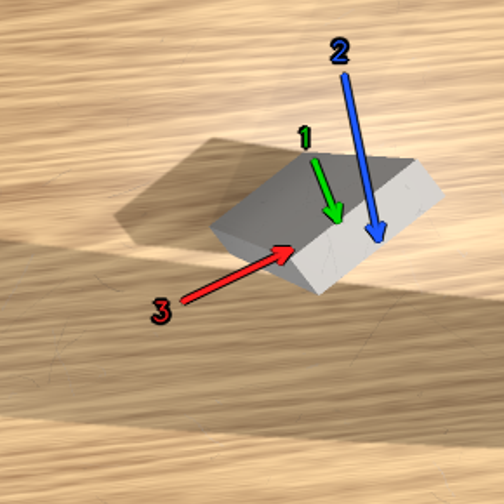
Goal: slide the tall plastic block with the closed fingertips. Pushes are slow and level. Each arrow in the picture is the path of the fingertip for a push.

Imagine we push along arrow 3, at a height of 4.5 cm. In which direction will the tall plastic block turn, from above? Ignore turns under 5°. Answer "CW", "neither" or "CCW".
CCW
